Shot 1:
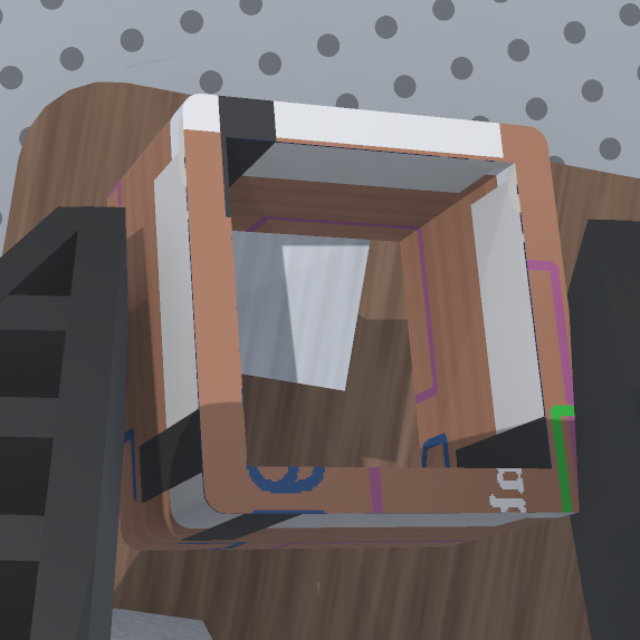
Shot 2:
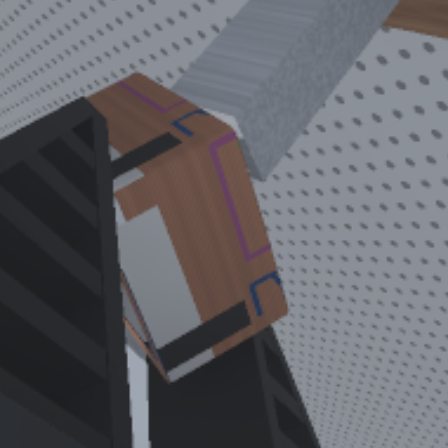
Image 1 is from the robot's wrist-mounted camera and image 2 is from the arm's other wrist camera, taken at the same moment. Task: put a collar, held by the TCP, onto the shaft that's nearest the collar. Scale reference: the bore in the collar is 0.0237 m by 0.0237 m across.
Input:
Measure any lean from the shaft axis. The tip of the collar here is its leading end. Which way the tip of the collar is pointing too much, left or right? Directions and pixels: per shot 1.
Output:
It points too much to the left.
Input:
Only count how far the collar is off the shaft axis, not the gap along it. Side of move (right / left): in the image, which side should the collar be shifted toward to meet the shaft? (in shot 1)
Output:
Right
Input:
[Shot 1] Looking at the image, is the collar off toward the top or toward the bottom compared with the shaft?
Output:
It's off toward the bottom of the image.
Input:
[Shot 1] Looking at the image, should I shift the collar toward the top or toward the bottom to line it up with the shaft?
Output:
Shift it toward the top of the image.
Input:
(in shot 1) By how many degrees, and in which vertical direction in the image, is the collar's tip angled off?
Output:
17° down
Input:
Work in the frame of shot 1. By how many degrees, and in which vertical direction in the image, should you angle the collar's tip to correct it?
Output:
17° up
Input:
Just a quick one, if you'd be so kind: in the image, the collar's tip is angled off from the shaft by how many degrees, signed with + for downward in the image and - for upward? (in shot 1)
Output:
+17°
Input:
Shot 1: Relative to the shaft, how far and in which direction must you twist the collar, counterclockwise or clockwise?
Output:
Twist it 9° clockwise.
